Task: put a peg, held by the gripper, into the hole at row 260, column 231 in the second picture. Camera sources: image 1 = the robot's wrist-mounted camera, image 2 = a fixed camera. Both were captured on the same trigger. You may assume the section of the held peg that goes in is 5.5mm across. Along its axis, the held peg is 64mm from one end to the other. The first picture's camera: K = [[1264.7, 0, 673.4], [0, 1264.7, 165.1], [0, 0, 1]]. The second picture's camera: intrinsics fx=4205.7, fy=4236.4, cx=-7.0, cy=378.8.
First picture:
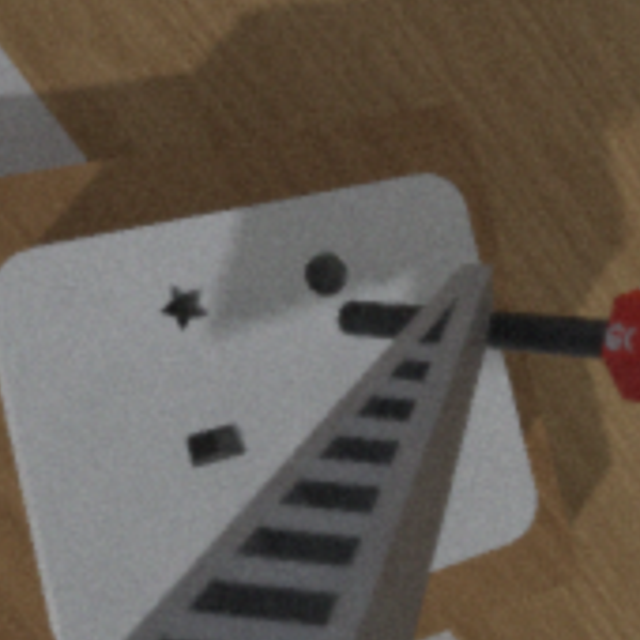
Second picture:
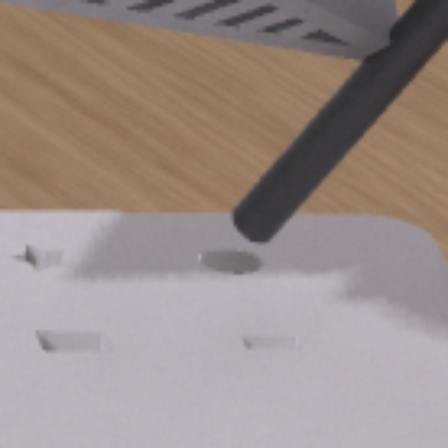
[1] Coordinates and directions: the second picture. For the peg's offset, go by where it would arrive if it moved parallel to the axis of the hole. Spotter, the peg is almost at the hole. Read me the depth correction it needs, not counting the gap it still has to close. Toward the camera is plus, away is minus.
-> -8 mm

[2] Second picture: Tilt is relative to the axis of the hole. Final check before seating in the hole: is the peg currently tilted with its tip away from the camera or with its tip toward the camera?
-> It is tilted with its tip 9° away from the camera.

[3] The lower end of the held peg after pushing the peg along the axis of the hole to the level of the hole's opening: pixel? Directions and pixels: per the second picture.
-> (240, 288)

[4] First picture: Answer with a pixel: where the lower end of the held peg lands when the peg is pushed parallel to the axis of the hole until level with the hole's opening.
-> (335, 321)

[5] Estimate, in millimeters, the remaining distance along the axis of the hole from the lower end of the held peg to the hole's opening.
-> 7 mm

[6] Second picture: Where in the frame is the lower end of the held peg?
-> (247, 229)

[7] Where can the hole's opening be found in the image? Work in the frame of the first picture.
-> (327, 274)

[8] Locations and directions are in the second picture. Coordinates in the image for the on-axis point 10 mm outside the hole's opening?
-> (240, 179)

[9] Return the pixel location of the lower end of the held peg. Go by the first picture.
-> (347, 317)

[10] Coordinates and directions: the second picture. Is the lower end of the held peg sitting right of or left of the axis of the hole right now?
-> Right

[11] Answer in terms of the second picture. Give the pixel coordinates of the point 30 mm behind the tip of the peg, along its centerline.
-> (411, 42)

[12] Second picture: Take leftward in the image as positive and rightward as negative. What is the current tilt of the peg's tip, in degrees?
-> 30°

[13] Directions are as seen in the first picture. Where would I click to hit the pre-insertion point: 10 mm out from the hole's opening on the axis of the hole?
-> (344, 266)

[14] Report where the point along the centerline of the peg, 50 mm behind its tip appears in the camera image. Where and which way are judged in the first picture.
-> (619, 340)
